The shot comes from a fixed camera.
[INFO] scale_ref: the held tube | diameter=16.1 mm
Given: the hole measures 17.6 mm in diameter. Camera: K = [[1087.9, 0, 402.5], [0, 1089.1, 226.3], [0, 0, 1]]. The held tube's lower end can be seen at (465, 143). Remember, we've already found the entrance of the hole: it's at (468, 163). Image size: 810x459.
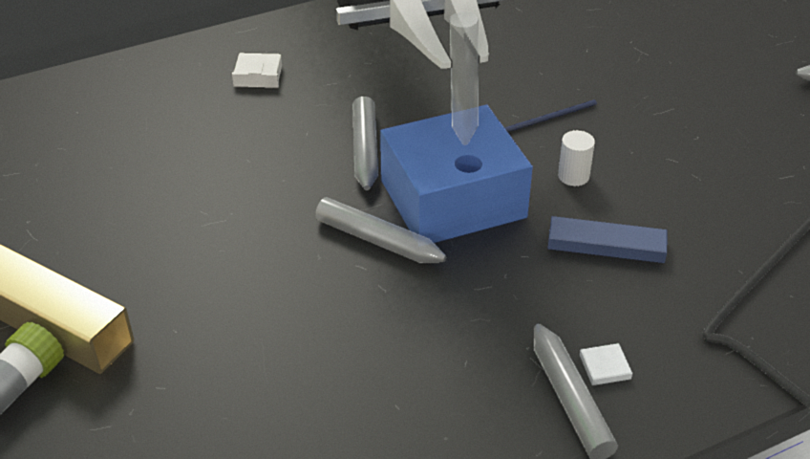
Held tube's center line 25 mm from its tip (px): (464, 111)
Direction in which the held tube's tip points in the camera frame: [0.05, 0.72, 0.69]
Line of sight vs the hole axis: 50°
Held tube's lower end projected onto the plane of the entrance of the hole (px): (464, 156)
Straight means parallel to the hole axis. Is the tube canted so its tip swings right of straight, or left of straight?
Right
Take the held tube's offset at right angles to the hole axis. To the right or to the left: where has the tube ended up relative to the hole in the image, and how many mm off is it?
To the left, 2.7 mm
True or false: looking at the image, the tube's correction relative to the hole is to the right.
True
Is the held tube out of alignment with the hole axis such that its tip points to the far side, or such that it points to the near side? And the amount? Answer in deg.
1° to the far side
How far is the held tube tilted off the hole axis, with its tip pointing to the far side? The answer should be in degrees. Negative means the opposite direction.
+1
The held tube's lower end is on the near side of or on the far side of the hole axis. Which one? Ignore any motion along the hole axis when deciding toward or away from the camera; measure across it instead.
Far side
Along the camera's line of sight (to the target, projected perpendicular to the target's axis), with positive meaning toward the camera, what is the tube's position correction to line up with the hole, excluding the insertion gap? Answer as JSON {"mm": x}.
{"mm": 7.0}
